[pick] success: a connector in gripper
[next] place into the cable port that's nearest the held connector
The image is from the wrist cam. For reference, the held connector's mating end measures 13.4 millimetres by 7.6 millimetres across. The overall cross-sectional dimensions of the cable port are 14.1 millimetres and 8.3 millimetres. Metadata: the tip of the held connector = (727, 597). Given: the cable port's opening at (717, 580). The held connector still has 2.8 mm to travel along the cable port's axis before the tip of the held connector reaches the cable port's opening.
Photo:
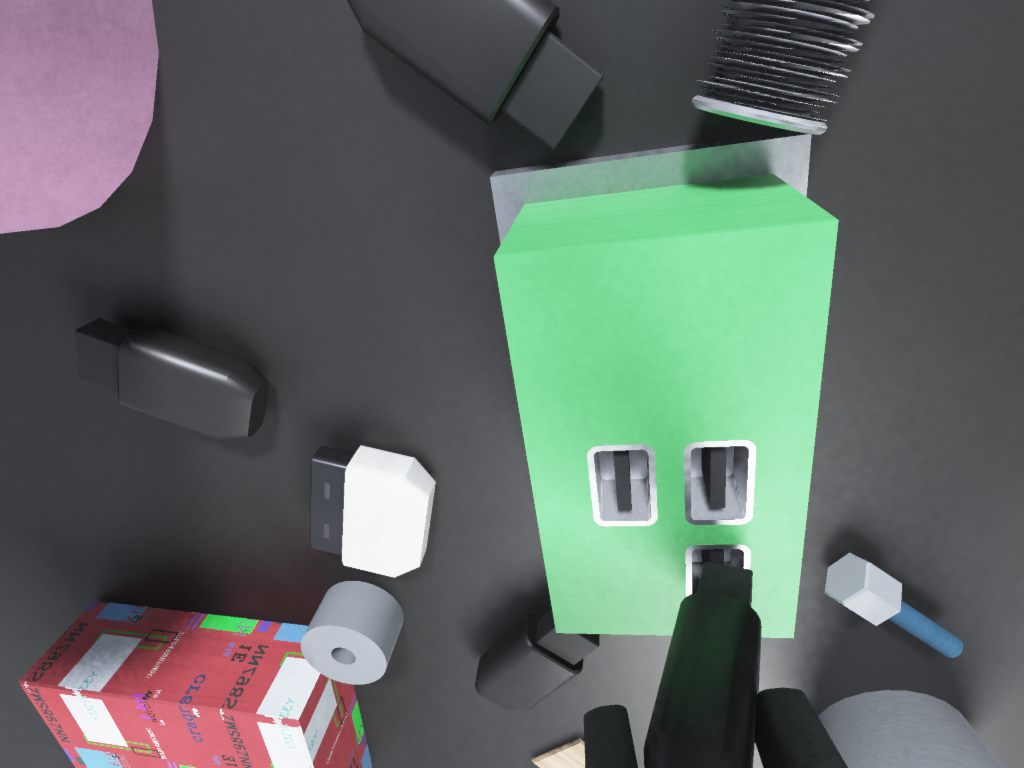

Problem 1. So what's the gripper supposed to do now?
Swing the connector's tail end 14° to the right and 10° away from the viewer, pivoting on its tip. Shift the connector 1.0 mm to the left and 1.3 mm toward the viewer. Then slide it straight in.
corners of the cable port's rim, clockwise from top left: (691, 549), (744, 548), (741, 609), (692, 608)
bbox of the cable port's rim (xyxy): [691, 548, 744, 609]
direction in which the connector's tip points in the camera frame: [0.41, -0.36, 0.84]
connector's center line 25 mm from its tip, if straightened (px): (760, 751)
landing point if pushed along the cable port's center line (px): (724, 584)
